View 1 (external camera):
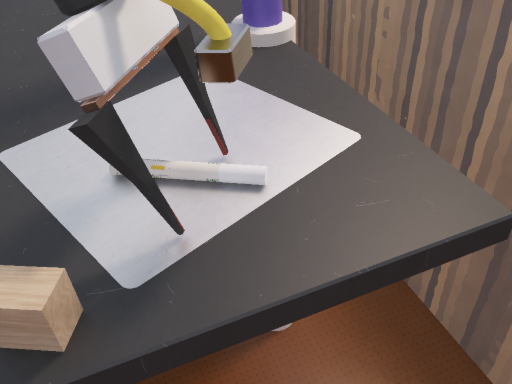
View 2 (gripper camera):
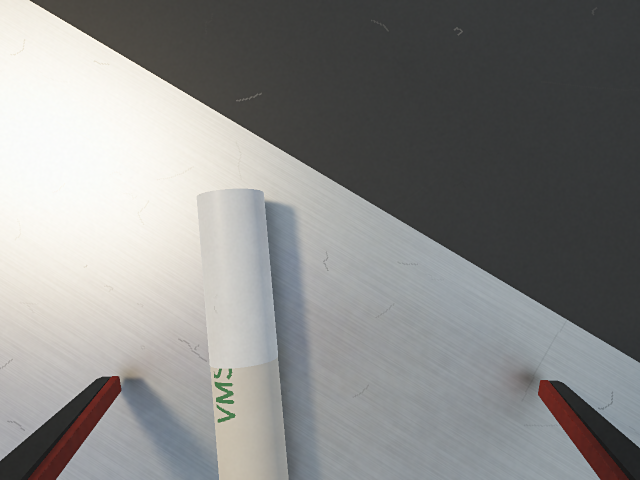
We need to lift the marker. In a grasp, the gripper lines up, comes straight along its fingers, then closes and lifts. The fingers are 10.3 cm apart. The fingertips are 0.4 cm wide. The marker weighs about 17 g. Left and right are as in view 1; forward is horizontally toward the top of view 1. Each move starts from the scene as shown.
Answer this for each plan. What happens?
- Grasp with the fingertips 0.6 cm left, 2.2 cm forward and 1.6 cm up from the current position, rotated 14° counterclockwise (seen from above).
The fingers miss it, and close on air.
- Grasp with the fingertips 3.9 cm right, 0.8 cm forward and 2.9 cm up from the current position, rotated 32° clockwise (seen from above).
The fingers miss it, and close on air.
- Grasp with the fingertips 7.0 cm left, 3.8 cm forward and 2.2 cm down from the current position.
A finger hits the table on the way in.
